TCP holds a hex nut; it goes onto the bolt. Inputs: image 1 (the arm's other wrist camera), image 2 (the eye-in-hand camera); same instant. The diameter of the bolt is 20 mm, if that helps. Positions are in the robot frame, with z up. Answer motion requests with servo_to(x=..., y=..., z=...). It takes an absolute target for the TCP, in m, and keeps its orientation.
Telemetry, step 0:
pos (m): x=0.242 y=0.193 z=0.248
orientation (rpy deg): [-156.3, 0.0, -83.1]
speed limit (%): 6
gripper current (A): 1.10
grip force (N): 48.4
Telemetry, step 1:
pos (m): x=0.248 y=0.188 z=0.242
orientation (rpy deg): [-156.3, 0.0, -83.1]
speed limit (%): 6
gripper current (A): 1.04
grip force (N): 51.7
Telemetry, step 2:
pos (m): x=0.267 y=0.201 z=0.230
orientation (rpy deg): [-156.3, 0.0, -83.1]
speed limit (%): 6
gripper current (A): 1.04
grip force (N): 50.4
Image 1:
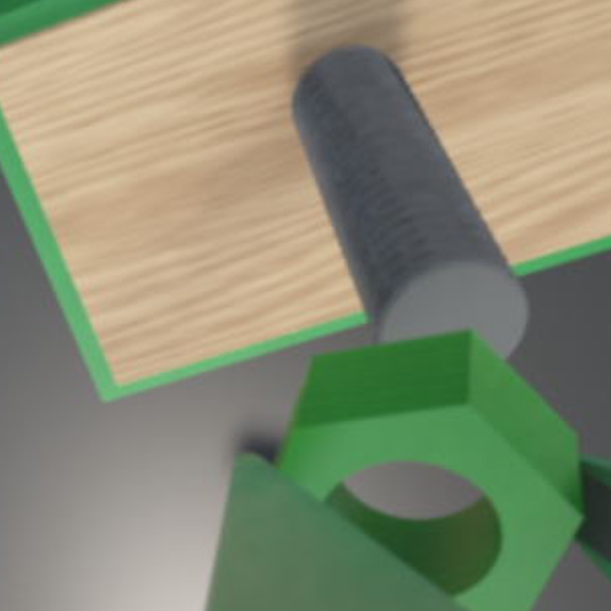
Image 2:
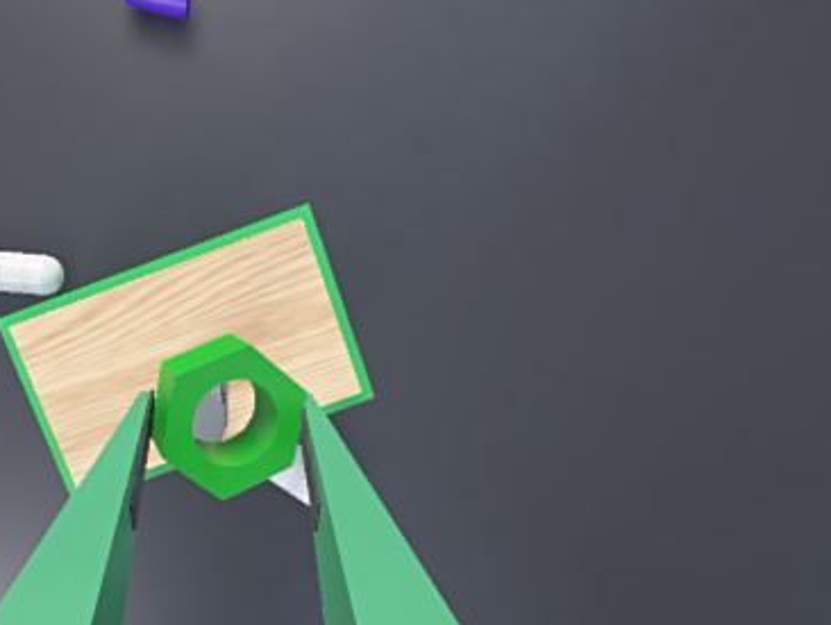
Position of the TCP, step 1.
x=0.248 y=0.188 z=0.242
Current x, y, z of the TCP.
x=0.267 y=0.201 z=0.230
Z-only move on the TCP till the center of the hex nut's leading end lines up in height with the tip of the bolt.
servo_to(x=0.267, y=0.201, z=0.215)
